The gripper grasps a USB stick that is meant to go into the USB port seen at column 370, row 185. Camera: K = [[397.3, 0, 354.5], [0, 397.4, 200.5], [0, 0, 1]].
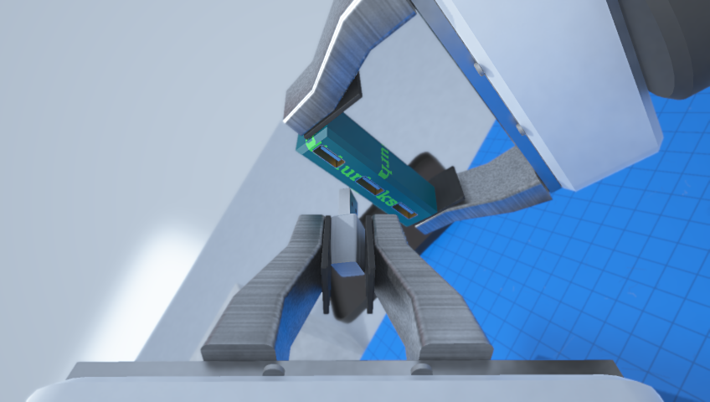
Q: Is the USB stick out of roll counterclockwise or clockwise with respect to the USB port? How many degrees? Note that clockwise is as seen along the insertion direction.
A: clockwise, 29°
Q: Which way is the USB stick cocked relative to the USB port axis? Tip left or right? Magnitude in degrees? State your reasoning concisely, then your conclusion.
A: Tip at (348, 195)
30 mm back along its center line: (348, 268)
If it were straight, that would be at (345, 263)
The difference has a component of 3.0 px right
At about 2.85 px/mm, that's 3.0 / 2.85 = 1.1 mm
Its rear end leans asin(1.1 / 30) = 2° that way, so its tip points left
Answer: left, 2°
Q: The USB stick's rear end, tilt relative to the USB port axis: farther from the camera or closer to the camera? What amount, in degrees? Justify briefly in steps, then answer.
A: Tip at (348, 195)
30 mm back along its center line: (348, 268)
If it were straight, that would be at (345, 263)
The difference has a component of 5.3 px farther from the camera
At about 1.37 px/mm, that's 5.3 / 1.37 = 3.9 mm
Its rear end leans asin(3.9 / 30) = 7° that way, so its tip points closer to the camera
Answer: farther, 7°
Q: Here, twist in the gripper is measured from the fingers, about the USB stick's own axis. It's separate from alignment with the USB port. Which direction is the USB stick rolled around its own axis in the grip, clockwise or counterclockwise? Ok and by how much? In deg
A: counterclockwise, 16°
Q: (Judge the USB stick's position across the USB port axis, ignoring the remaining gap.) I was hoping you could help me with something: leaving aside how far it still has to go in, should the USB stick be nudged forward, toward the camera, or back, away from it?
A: back
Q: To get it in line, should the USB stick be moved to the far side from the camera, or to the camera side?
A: To the far side from the camera, 5.5 mm.
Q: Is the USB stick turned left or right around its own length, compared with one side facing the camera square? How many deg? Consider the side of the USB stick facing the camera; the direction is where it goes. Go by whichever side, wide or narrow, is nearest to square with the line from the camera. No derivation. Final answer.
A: left, 16°
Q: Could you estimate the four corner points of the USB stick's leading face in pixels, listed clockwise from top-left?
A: (338, 188), (349, 187), (357, 202), (347, 203)
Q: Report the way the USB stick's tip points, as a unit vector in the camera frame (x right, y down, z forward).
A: [-0.01, -0.86, 0.50]
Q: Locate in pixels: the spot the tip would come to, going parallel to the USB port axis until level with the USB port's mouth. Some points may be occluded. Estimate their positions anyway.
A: (349, 176)
